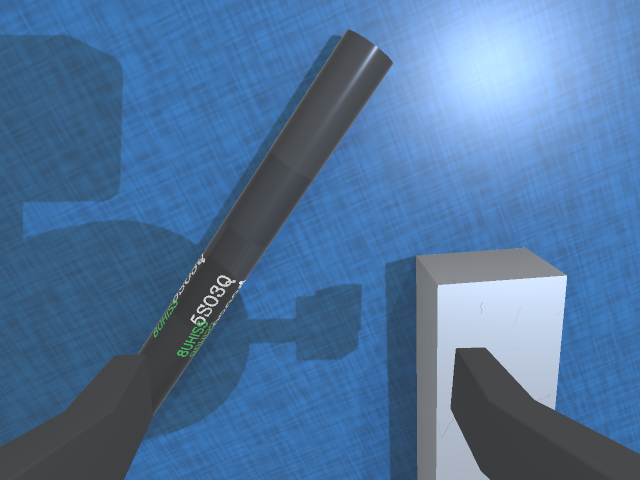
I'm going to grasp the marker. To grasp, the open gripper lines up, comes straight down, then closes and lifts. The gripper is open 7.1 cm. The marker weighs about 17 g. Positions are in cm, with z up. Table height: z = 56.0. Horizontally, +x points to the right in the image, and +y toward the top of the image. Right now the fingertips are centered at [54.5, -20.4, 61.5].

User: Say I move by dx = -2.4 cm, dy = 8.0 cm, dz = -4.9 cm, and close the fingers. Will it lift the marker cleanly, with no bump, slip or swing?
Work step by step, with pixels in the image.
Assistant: Open fingertips: [87, 40] and [340, 41]
Their height above the table: 0.6 cm
Way in: a finger hits the marker at [356, 70].
Answer: No.
